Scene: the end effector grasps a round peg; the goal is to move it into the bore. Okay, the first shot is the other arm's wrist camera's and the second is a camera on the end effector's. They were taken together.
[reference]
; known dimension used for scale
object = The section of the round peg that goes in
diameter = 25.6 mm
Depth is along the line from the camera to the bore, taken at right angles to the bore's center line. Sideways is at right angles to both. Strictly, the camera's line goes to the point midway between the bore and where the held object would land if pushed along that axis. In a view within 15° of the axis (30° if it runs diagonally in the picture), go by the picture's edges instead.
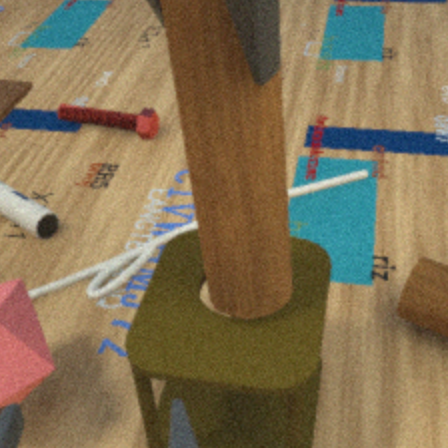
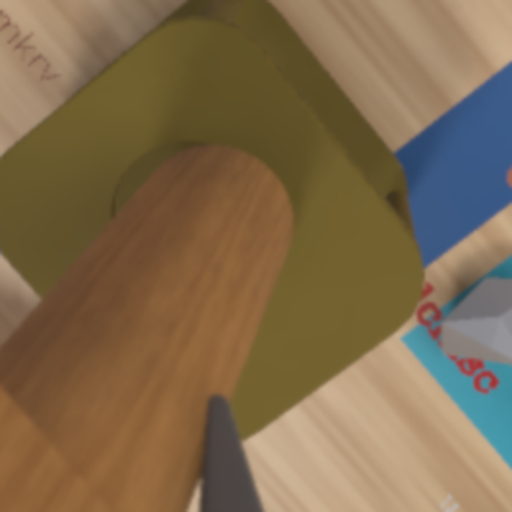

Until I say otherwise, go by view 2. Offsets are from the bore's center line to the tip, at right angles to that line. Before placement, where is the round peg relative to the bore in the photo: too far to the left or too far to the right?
It's too far to the right.

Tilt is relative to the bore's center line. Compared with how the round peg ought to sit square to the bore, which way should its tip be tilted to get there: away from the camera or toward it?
Away from the camera

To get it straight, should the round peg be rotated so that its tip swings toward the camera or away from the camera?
Away from the camera

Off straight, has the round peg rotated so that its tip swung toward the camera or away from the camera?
Toward the camera

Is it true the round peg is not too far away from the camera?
Yes

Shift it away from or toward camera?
Away

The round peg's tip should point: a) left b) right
a

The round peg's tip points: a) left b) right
b

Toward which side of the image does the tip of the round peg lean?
Right
